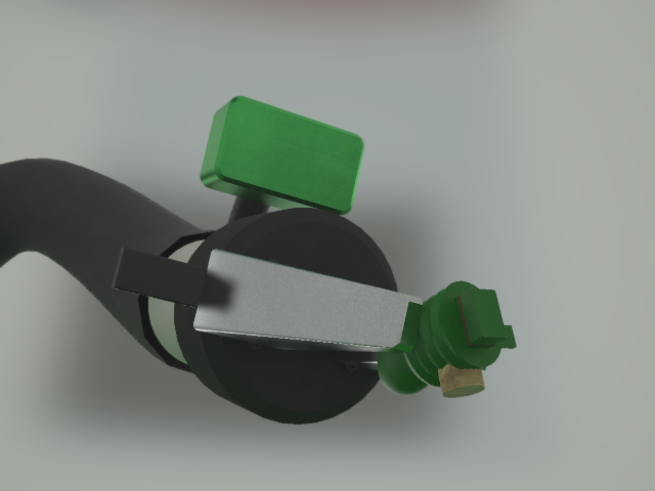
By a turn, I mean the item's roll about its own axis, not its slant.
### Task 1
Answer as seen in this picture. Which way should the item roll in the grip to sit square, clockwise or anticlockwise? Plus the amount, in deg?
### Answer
11.0 degrees clockwise

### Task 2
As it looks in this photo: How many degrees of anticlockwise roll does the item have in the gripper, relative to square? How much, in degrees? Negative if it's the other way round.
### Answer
11.0

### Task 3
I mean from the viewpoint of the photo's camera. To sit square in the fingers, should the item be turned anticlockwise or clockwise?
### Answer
Clockwise
